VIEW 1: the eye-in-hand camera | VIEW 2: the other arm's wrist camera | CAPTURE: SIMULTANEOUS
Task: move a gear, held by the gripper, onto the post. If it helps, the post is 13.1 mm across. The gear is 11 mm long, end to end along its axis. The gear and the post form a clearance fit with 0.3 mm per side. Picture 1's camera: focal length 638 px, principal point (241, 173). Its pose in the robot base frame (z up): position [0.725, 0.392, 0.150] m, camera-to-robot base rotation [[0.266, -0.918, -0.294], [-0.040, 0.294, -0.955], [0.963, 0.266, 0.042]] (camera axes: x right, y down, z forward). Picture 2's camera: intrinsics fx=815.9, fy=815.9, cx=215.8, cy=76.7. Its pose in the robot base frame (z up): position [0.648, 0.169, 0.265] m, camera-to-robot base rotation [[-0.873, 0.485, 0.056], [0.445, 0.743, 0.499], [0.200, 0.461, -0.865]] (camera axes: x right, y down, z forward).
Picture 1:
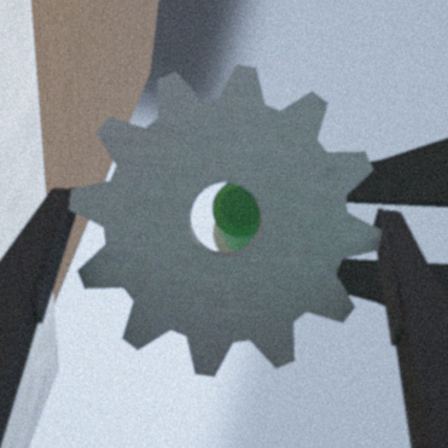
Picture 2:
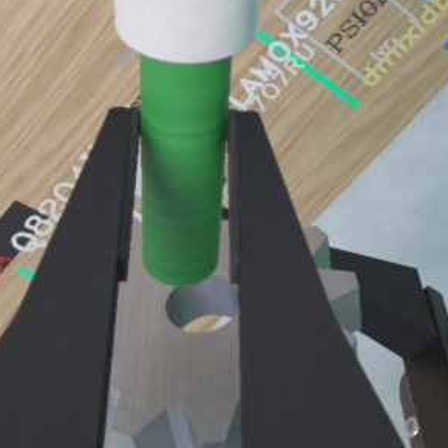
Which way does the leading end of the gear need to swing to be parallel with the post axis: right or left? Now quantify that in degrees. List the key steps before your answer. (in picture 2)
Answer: Leading end at (202, 302)
10 mm back along its center line: (209, 339)
If it were straight, that would be at (200, 337)
The difference has a component of 9.2 px right
At about 5.28 px/mm, that's 9.2 / 5.28 = 1.7 mm
Its back end leans asin(1.7 / 10) = 10° that way, so its leading end points left
So: Right, 10°
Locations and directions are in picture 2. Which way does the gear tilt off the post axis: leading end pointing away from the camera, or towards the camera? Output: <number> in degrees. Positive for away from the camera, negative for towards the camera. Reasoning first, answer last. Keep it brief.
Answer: Leading end at (202, 302)
10 mm back along its center line: (209, 339)
If it were straight, that would be at (200, 337)
The difference has a component of 2.5 px towards the camera
At about 4.41 px/mm, that's 2.5 / 4.41 = 0.6 mm
Its back end leans asin(0.6 / 10) = 3° that way, so its leading end points away from the camera
So: +3
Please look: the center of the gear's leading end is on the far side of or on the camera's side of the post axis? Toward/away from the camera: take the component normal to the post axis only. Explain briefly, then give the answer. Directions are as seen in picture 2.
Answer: Leading end at (202, 302), post at (180, 264)
Gap along the axis ≈ 12.5 mm
Pushed straight on, it lands at (205, 255)
Its miss has a component of 9.9 px away from the camera
Scale that way ≈ 4.37 px/mm
Offset = 9.9 / 4.37 = 2.3 mm
So: Far side
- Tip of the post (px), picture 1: (240, 206)
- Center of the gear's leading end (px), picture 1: (226, 217)
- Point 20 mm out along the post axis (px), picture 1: (237, 190)
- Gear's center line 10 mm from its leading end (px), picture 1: (225, 219)
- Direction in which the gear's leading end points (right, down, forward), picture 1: [-0.02, 0.03, 1.00]
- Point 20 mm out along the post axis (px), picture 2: (178, 338)
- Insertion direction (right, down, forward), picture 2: [0.04, -0.82, -0.57]
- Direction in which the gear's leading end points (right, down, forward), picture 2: [-0.13, -0.85, -0.52]
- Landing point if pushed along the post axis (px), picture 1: (229, 225)
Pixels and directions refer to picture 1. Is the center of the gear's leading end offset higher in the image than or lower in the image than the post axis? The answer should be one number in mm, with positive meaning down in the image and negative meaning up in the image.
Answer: +4.1
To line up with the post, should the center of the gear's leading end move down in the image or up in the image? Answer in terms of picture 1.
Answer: Up
